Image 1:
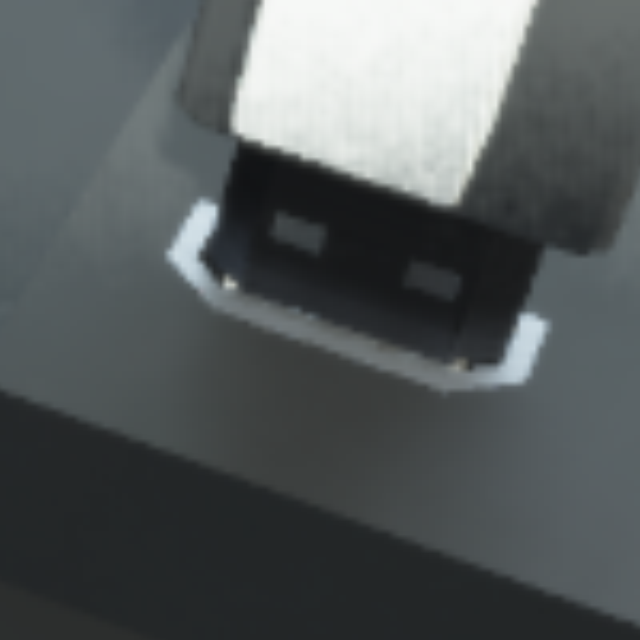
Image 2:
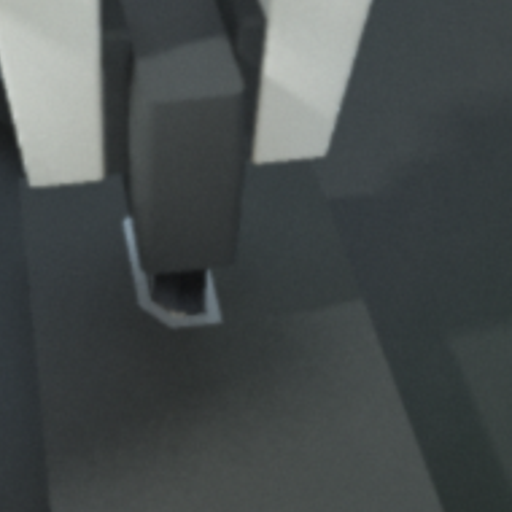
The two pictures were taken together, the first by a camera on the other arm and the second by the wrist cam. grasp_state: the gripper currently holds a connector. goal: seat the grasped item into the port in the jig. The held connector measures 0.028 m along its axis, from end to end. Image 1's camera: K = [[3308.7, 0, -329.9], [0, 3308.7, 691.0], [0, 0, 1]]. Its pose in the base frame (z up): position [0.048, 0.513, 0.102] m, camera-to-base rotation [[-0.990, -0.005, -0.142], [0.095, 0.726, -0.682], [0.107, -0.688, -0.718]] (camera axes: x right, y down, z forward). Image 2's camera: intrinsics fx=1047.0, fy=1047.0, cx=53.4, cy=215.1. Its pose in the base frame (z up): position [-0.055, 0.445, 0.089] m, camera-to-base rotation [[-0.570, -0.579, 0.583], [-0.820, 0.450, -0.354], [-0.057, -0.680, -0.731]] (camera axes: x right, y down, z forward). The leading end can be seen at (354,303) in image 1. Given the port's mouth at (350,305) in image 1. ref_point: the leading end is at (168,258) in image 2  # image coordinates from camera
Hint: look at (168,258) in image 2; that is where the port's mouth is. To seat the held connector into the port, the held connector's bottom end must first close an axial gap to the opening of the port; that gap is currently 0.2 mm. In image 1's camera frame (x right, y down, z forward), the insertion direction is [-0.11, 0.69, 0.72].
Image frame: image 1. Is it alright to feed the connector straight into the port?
Yes. It's lined up and straight, so slide it straight in.
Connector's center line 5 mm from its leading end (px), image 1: (383,215)
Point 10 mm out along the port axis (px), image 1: (409,125)
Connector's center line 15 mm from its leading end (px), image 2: (171,146)
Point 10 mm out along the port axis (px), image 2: (170,187)
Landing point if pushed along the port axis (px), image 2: (168,259)
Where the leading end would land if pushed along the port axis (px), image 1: (353,306)
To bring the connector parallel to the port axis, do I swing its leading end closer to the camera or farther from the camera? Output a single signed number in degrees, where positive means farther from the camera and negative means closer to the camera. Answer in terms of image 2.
0.1
